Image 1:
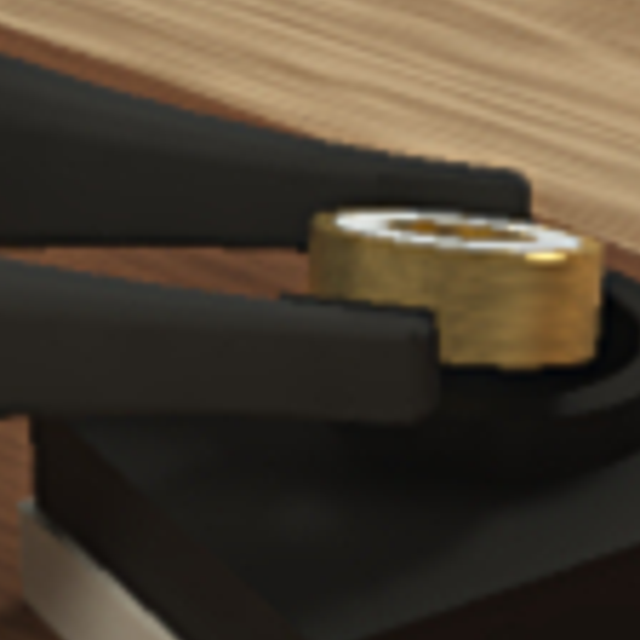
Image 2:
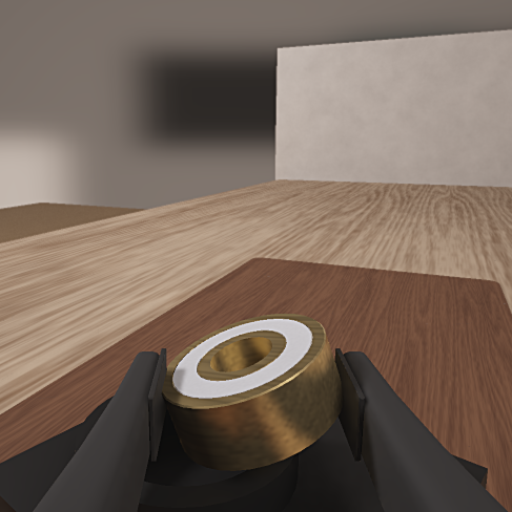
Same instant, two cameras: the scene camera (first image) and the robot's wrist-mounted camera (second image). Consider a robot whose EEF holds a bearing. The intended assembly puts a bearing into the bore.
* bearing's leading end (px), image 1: [449, 338]
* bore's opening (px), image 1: [502, 330]
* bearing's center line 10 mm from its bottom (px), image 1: [455, 265]
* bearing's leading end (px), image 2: [260, 408]
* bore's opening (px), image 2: [188, 427]
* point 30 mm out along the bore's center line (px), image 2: [187, 309]
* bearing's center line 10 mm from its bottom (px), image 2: [247, 371]
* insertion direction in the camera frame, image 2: [0.00, 0.99, 0.17]
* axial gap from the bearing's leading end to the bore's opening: 6.5 mm
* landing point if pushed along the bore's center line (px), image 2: [260, 434]
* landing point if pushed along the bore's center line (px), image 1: [448, 381]

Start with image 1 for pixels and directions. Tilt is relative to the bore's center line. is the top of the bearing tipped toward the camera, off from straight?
no

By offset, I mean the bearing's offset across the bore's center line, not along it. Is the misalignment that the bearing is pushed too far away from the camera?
No

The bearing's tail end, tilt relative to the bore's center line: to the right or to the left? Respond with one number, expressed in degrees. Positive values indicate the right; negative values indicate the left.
+4

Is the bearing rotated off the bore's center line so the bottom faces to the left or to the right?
left

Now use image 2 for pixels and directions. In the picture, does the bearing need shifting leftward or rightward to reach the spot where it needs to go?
It needs shifting leftward.

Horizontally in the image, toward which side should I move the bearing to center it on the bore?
The left.
